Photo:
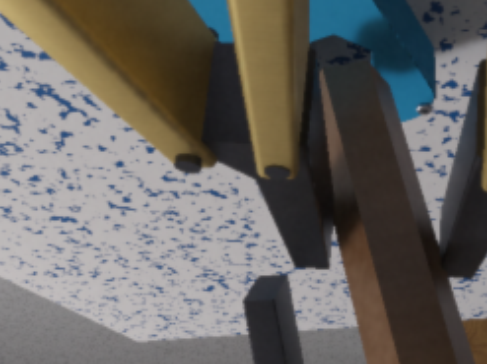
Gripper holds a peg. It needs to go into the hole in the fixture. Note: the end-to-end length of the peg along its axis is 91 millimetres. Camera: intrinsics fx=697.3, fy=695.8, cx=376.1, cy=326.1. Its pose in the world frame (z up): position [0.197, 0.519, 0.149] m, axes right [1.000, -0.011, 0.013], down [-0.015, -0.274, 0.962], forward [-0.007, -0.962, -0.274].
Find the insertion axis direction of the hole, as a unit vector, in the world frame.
[0.00, 0.00, -1.00]

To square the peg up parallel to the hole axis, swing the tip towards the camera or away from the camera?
towards

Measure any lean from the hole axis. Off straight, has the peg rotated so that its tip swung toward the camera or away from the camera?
Away from the camera

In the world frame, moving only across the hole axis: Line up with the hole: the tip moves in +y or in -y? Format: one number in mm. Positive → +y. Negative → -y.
-0.8

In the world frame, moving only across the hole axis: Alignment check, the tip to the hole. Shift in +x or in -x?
-x

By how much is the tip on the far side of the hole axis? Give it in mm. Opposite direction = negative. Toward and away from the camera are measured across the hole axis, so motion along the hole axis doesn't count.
-1.1

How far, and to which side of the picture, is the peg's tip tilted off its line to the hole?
12° to the left

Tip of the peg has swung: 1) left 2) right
1

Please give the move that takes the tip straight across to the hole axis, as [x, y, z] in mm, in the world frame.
[-3.8, -0.8, 0.0]

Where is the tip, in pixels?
(346, 91)

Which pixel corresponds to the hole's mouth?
(333, 65)

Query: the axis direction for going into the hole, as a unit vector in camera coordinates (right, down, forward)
[-0.01, -0.96, 0.27]

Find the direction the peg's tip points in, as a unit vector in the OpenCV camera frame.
[-0.23, -0.89, 0.39]

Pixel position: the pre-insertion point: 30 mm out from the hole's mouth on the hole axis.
(332, 159)

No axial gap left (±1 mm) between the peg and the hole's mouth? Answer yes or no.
no

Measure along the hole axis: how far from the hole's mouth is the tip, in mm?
9.1 mm

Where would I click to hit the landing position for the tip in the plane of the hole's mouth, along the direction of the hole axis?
(346, 63)

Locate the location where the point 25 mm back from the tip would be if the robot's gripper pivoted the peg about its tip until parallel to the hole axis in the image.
(346, 171)

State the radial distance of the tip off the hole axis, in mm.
3.9
